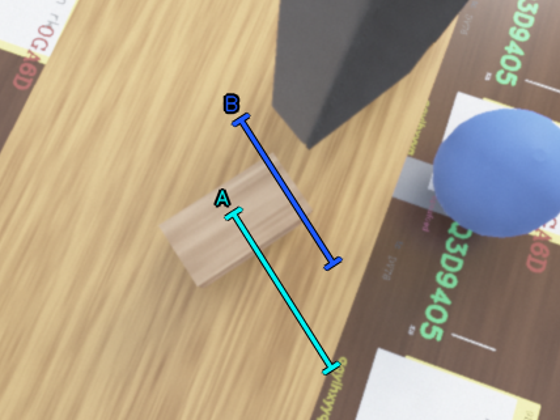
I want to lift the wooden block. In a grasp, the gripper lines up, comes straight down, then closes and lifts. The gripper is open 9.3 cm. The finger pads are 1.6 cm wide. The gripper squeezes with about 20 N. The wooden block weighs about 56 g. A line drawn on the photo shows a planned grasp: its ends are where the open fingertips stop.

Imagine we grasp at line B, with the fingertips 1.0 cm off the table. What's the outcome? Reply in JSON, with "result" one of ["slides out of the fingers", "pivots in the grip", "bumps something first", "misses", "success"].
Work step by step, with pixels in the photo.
Open fingertips: (240, 119) and (333, 263)
Way in: clear.
The fingers overlap it by 3.3 cm from their tips.
Width at the pads: 3.3 cm
Once gripped, the pads press on it head-on.
Weight: about 56 g
Center of mass: (235, 224), 3.1 cm horizontally from the middle of where it's gripped
The pads can hold that.
Answer: {"result": "success"}
